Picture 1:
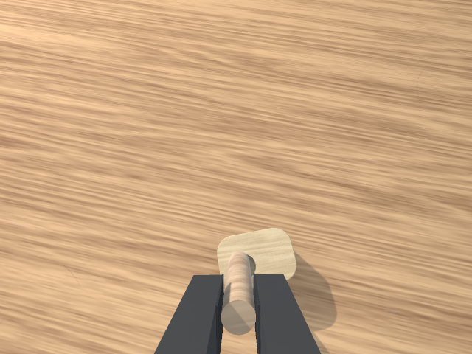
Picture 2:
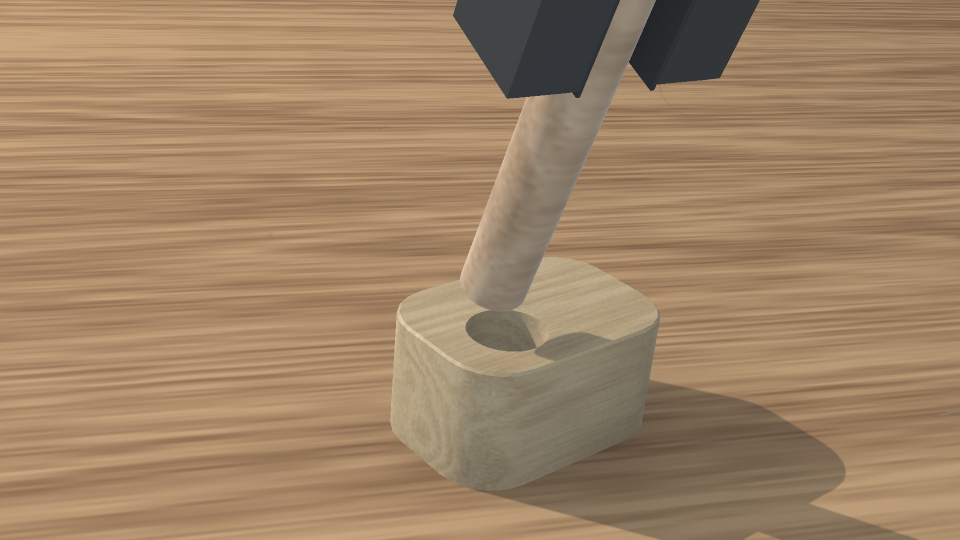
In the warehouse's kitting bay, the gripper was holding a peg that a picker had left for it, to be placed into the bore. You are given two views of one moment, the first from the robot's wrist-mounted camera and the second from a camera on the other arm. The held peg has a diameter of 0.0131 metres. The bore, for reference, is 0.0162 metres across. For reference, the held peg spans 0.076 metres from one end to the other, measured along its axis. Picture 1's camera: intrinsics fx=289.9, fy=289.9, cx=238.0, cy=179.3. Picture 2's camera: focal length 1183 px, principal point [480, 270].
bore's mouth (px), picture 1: [243, 266]
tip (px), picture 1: [239, 261]
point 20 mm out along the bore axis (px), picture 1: [243, 263]
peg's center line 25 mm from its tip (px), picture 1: [239, 274]
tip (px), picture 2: [493, 285]
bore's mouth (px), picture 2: [507, 329]
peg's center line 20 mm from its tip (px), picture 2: [523, 211]
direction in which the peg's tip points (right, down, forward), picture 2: [-0.26, 0.66, 0.70]
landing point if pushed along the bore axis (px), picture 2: [489, 327]
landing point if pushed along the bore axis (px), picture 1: [239, 263]

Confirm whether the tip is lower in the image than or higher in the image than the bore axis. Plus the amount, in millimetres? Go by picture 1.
2.0 mm higher

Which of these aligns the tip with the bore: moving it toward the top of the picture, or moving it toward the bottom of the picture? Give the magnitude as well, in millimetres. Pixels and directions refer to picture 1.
2.0 mm down

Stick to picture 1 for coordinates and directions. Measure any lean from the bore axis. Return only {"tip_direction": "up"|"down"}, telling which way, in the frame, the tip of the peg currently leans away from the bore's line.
{"tip_direction": "up"}

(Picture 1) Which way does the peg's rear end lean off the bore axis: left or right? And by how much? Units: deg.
0.3° right

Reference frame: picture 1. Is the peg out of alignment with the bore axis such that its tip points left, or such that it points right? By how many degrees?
0.3° left
